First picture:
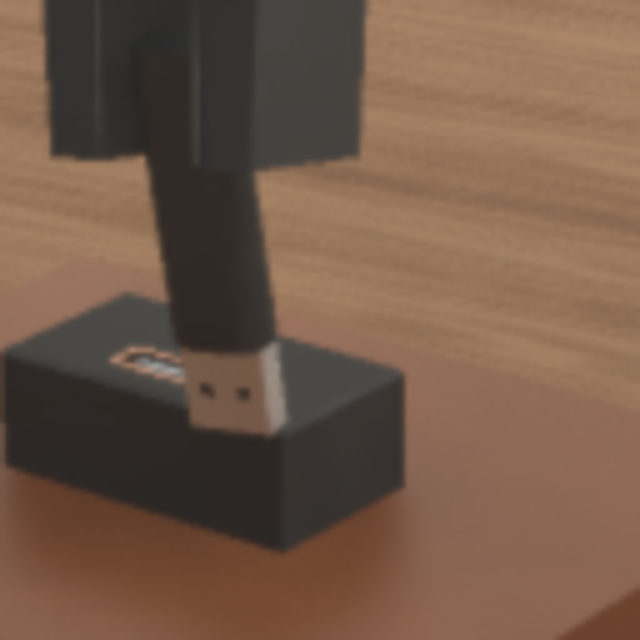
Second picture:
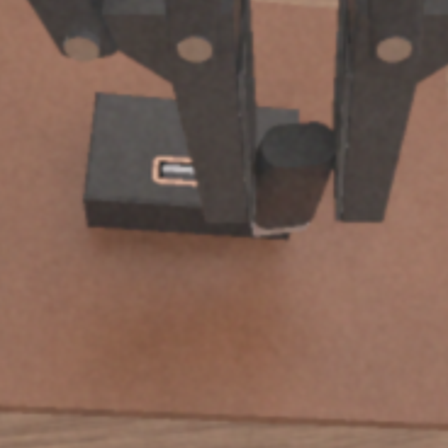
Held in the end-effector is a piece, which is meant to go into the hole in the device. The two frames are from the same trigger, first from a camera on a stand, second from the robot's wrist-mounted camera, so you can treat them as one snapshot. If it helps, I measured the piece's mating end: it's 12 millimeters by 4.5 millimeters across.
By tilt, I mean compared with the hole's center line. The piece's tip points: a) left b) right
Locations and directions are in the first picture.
b
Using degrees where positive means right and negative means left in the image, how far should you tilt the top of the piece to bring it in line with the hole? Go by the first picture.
8°
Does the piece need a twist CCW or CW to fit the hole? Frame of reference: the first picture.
It needs a 10° twist CW.
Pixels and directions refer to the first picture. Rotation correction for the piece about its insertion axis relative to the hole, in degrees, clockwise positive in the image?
+10
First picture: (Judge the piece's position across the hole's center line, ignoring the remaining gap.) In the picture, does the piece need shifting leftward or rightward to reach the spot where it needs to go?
It needs shifting leftward.
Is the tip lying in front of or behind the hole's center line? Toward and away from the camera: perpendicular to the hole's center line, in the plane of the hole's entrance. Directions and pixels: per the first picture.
in front
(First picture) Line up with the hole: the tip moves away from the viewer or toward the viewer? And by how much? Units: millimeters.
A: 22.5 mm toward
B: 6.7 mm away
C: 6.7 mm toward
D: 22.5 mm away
D
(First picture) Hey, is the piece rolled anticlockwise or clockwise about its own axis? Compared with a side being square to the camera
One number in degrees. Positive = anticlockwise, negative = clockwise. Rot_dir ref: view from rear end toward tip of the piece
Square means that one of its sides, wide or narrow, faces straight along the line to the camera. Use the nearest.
-31
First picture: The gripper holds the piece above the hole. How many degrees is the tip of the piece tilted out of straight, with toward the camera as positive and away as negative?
-4°
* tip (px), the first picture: (239,423)
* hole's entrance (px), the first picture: (163,365)
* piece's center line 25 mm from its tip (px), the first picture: (212,247)
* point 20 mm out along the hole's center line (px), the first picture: (162,223)
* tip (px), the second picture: (279,223)
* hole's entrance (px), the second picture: (184,171)
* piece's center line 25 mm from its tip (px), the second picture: (287,192)
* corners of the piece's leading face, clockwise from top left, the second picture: (251,217), (304,211), (307,230), (253,236)
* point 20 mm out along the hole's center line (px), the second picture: (188,130)
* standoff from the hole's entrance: 0.9 mm
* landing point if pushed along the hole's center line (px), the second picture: (278,225)
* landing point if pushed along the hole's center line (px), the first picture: (239,430)
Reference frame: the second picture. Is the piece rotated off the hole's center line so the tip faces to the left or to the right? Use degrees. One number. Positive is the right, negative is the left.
3
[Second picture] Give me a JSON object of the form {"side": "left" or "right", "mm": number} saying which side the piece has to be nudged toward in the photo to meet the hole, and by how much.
{"side": "left", "mm": 23.1}
